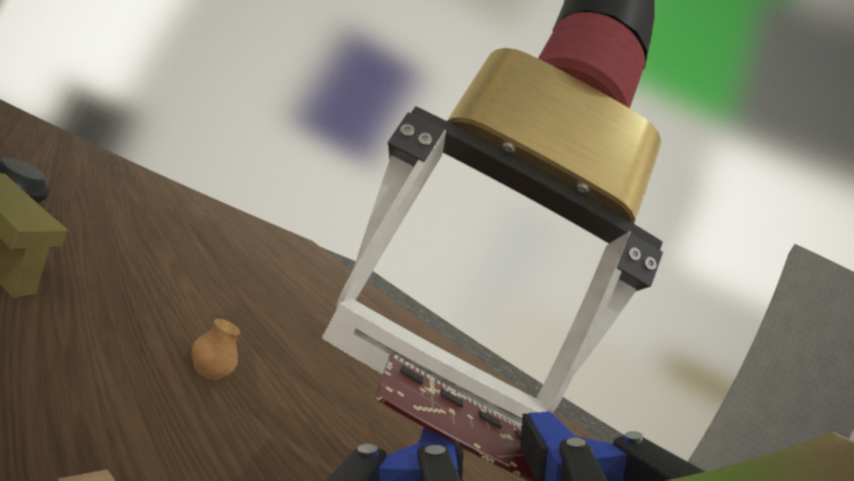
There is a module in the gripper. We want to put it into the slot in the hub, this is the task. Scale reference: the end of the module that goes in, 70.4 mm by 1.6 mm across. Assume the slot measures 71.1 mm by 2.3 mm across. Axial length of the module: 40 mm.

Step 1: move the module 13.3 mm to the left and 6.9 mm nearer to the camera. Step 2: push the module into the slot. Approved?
No. Swing the module's tail end 5° to the left and 2° nearer to the camera, pivoting on its leading end. Twist it 3° anticlockwise, as seen from its tail end. Then make that move, and slide it straight in.
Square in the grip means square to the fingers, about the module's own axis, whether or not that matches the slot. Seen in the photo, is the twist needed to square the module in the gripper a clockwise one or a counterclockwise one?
It's a counterclockwise twist.
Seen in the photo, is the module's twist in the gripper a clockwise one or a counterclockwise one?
It's a clockwise twist.
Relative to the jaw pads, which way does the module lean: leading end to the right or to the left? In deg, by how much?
0°
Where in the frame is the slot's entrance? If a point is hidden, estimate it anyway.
(442, 380)
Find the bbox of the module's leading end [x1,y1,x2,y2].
[392, 354, 560, 450]
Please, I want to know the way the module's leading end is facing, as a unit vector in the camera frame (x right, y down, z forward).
[0.00, 0.00, 1.00]
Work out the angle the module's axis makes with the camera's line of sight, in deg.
23
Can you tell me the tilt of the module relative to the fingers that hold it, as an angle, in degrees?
0
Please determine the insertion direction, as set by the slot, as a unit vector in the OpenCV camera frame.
[0.08, 0.04, 1.00]
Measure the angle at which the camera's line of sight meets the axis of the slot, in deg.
16
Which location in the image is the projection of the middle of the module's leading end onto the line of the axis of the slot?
(441, 386)
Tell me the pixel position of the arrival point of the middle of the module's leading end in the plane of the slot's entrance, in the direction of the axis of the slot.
(480, 399)
